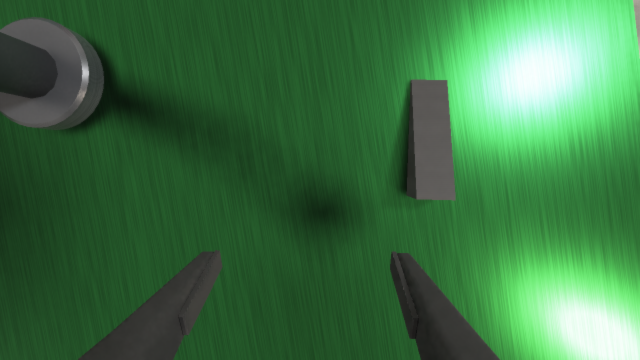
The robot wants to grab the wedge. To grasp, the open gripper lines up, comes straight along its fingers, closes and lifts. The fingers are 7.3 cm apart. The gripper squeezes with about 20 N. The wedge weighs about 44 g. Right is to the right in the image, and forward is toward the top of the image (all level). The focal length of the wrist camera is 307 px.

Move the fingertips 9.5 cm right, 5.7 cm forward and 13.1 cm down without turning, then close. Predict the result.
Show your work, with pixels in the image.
Open fingertips: (386, 145) and (473, 145)
Their height above the table: 0.6 cm
Way in: clear.
The fingers overlap it by 1.8 cm from their tips.
Width at the pads: 2.9 cm
Once gripped, the pads press on it head-on.
Weight: about 44 g
Center of mass: (429, 154)
The pads can hold that.
Answer: It's held firmly, and lifts cleanly.
